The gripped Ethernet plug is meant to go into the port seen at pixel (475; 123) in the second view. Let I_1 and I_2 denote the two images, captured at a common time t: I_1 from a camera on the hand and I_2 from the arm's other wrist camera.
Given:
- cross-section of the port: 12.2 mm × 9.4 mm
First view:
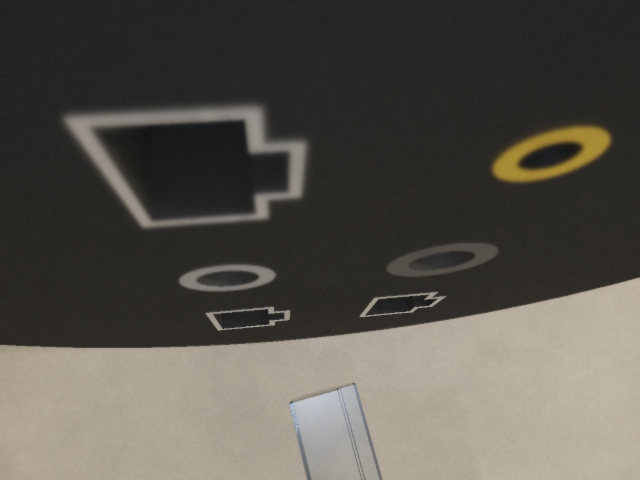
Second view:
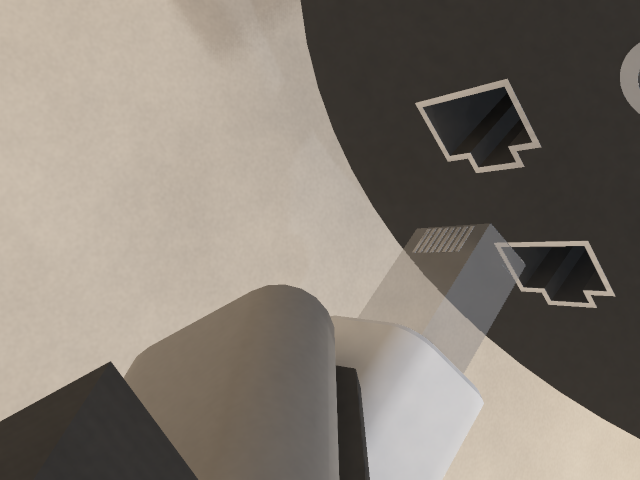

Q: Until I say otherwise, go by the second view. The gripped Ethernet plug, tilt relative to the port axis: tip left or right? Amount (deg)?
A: 6.4° left
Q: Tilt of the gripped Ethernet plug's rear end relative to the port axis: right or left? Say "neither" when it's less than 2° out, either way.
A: Right
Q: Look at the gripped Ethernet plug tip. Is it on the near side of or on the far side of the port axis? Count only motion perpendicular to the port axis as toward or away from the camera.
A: Far side
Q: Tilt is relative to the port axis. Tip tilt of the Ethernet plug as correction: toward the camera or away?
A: As correction, the tip should be tilted 7.3° away from the camera.
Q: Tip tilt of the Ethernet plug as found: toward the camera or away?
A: As found, the tip is tilted 7.3° toward the camera.
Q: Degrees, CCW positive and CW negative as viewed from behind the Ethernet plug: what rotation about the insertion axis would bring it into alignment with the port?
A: -3.9°
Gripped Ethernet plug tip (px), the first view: [314, 393]
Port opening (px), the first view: [243, 319]
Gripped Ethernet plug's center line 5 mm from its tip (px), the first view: [324, 432]
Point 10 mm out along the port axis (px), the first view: [247, 393]
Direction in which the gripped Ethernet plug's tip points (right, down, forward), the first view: [-0.26, -0.93, 0.27]
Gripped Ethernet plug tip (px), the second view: [469, 244]
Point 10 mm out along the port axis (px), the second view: [427, 175]
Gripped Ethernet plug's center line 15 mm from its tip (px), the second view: [400, 355]
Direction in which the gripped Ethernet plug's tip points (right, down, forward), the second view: [0.55, -0.76, 0.36]
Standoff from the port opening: 11 mm
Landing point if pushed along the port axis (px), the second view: [517, 184]
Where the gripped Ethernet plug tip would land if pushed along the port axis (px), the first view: [306, 311]
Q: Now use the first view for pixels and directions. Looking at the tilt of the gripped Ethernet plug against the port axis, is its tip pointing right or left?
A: Left
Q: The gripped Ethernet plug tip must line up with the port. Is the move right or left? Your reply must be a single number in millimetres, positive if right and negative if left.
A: -9
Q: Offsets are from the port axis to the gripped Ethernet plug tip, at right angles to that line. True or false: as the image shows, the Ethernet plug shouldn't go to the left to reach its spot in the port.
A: False
